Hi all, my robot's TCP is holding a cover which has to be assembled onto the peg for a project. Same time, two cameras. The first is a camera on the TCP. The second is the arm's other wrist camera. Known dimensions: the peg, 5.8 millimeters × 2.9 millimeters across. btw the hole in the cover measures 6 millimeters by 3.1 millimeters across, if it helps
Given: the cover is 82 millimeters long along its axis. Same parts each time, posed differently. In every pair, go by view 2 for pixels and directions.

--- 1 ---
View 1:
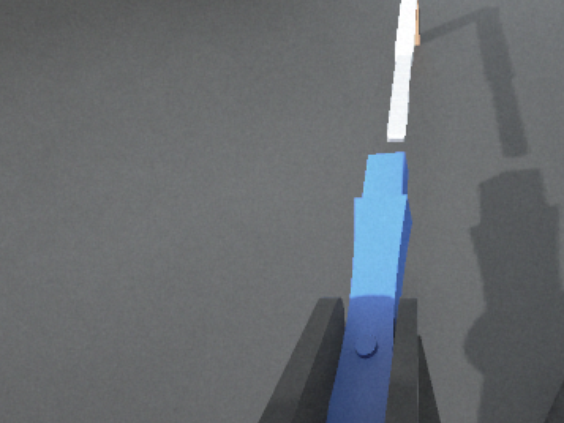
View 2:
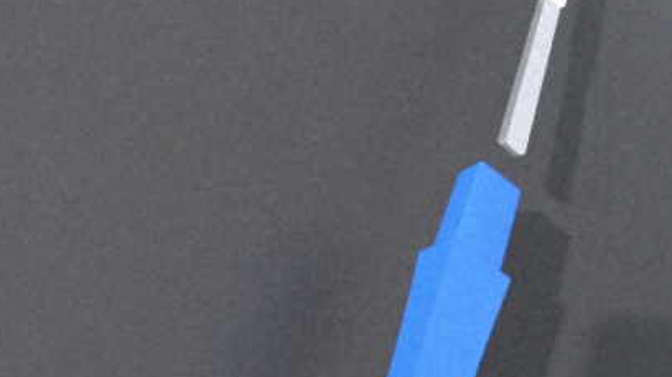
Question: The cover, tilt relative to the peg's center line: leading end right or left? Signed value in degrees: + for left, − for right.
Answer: -1.0
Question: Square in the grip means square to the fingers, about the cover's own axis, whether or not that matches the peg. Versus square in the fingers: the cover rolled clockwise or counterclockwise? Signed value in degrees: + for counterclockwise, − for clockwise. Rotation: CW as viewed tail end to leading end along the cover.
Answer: +5.9

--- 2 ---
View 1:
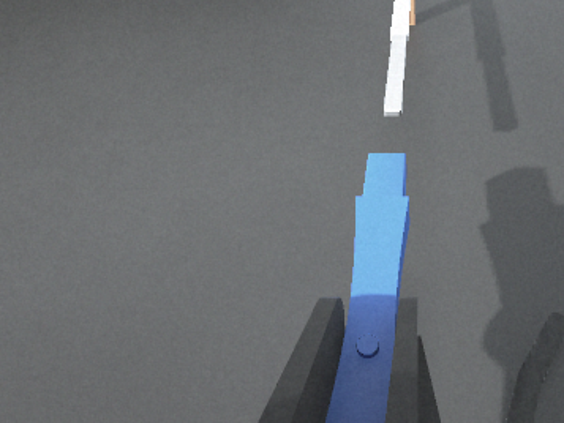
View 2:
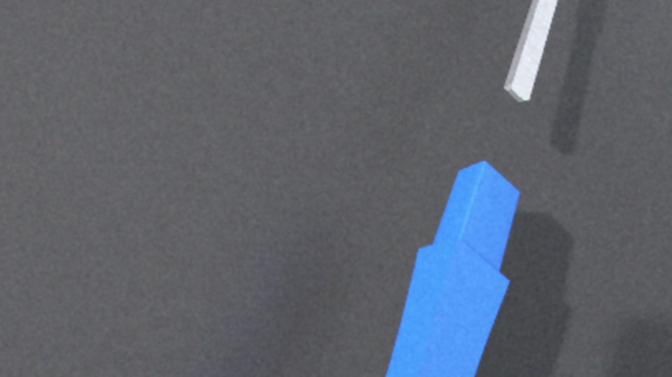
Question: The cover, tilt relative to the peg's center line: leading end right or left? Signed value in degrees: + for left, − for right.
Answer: 0.0
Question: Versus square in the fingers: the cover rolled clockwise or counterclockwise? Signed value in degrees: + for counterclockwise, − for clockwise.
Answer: 0.0
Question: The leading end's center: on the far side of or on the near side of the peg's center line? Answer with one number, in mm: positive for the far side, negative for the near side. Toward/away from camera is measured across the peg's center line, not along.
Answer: 0.0
